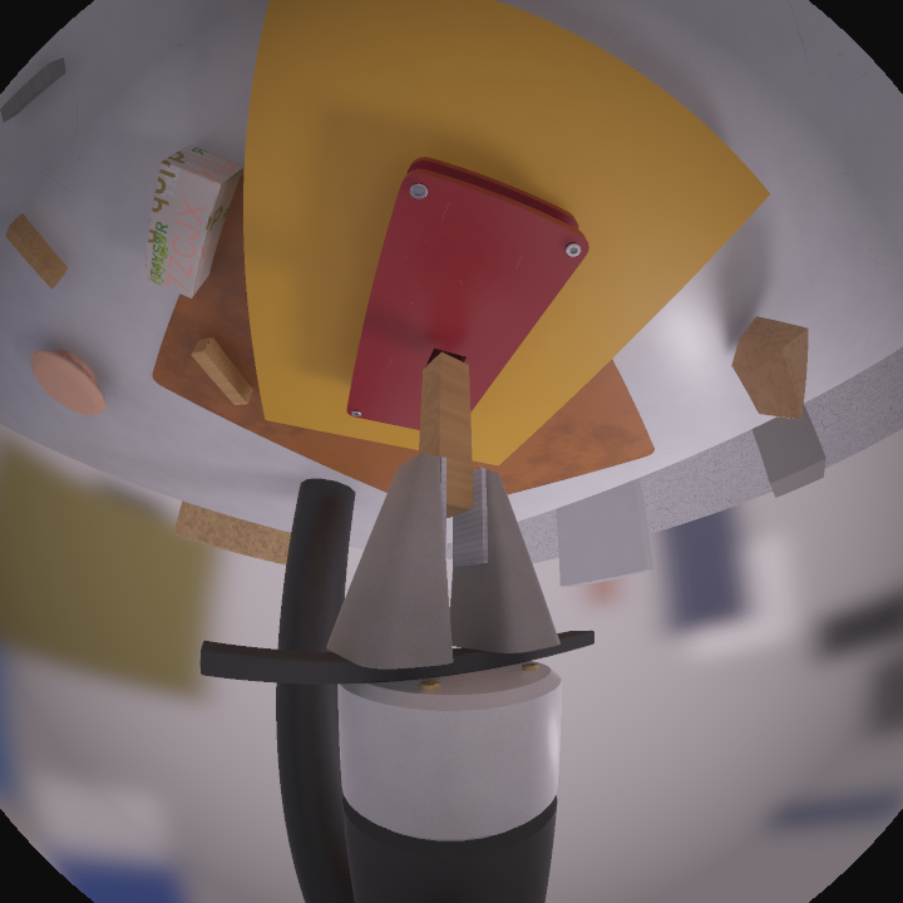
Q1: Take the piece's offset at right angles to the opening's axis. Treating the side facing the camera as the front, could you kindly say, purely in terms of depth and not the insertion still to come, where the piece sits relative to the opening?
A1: In front of it

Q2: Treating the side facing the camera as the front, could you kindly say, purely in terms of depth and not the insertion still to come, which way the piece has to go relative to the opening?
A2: Toward the back

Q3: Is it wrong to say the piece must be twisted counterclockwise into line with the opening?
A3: No

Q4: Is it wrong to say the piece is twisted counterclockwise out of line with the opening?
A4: Yes

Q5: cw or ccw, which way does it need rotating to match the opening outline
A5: ccw

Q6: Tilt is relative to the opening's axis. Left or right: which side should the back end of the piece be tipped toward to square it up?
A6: Left

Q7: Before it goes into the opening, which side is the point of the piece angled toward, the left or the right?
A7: It's angled toward the left.

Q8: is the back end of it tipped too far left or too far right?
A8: right
